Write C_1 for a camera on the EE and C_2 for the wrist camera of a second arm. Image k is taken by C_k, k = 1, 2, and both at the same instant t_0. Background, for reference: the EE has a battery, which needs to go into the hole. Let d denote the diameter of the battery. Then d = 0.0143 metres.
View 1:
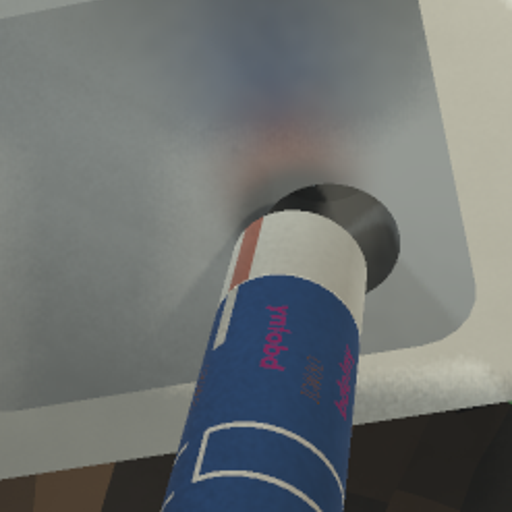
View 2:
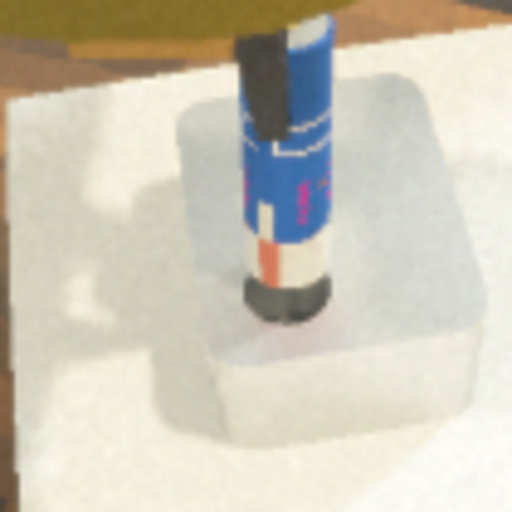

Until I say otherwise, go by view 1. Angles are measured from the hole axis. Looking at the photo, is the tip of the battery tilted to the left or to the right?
To the right.
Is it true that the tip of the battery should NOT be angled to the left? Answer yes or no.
no
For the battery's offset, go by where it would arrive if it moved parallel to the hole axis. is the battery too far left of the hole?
yes
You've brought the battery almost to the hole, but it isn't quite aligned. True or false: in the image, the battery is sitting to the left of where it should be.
True
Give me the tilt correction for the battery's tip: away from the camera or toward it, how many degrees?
Toward the camera, 2°
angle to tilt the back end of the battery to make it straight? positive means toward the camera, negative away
-2°
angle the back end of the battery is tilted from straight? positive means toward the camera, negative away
+2°
